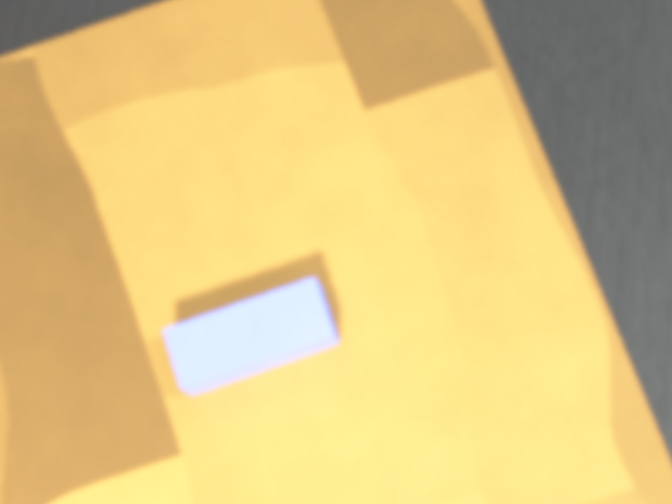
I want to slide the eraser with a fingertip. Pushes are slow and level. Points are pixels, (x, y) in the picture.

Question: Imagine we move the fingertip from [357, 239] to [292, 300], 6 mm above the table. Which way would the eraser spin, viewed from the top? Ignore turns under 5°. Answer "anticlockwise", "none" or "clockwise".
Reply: none
